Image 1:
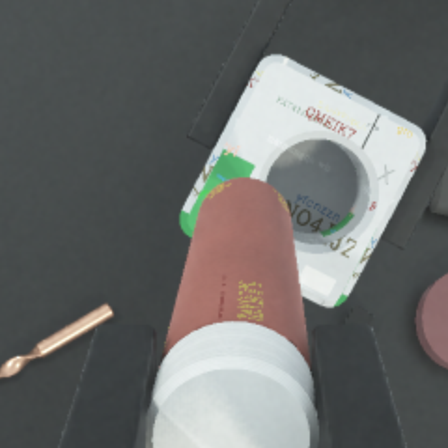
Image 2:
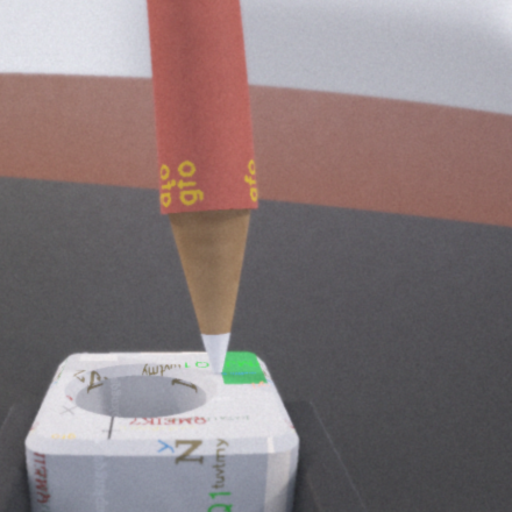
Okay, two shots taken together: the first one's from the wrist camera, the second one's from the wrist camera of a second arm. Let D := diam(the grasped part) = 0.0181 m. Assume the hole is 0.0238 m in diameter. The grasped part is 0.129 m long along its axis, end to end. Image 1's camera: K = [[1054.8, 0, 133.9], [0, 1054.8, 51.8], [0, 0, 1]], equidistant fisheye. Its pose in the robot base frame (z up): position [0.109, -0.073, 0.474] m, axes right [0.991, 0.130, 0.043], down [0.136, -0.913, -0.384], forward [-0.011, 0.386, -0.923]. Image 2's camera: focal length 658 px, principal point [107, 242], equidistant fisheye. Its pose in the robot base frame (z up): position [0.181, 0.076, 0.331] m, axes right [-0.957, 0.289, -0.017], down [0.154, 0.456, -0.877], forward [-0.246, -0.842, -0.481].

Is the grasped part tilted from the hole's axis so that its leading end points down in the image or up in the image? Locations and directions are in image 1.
Up

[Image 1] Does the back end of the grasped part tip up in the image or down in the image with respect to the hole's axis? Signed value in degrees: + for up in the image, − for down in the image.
-7

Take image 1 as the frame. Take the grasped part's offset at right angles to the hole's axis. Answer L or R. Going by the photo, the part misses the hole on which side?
L

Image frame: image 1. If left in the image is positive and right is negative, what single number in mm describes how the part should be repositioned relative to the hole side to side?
-16 mm

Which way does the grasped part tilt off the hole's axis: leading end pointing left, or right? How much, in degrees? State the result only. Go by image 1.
Right, 1°

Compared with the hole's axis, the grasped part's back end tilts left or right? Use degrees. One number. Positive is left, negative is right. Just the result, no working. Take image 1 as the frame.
1
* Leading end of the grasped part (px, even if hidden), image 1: [245, 192]
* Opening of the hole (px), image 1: [318, 192]
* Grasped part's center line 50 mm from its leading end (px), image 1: [242, 248]
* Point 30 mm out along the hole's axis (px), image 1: [330, 203]
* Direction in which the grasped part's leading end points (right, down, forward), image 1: [0.11, -0.07, 0.99]
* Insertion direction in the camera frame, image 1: [0.09, 0.06, 0.99]
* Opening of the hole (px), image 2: [140, 388]
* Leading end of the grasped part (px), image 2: [217, 371]
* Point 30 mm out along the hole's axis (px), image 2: [138, 221]
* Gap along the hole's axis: 0 mm
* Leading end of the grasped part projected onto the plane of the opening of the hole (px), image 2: [217, 373]
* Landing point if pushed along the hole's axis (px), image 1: [245, 192]

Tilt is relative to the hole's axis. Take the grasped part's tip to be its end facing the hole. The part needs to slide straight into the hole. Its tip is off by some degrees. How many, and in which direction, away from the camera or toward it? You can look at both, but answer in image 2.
7 degrees, toward the camera.

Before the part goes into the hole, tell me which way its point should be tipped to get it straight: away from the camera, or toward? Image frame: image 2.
Away
